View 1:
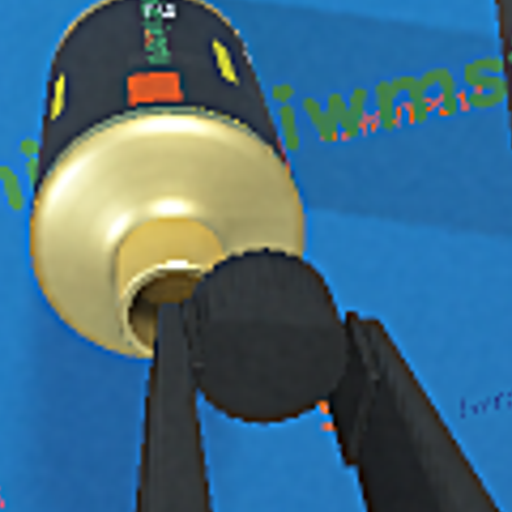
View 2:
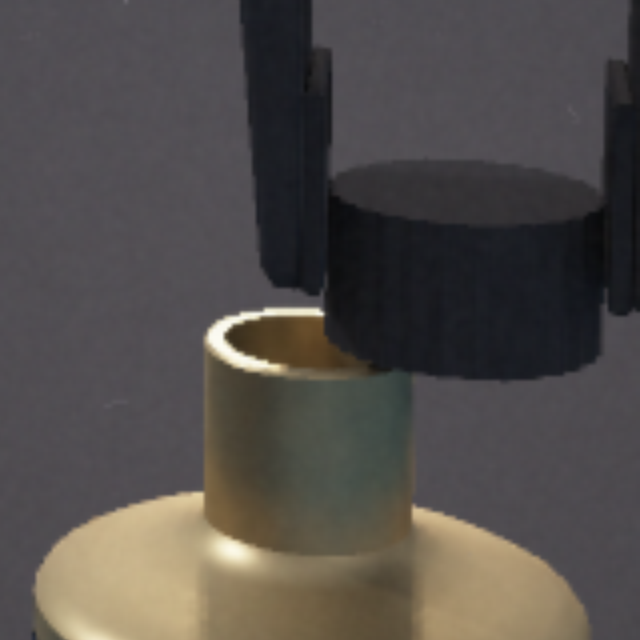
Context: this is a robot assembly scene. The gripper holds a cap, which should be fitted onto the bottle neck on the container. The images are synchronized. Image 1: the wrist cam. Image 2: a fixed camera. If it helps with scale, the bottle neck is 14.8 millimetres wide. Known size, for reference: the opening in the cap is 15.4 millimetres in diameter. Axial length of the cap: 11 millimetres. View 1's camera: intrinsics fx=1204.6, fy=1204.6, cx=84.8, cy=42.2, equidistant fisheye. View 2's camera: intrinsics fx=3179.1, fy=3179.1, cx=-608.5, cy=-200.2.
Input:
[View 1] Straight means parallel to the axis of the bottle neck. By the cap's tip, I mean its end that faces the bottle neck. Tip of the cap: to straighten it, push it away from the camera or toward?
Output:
Toward

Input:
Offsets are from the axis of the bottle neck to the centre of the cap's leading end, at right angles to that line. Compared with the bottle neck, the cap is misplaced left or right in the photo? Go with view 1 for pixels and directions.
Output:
Right

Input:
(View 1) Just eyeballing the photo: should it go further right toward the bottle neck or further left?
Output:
It should go further left.
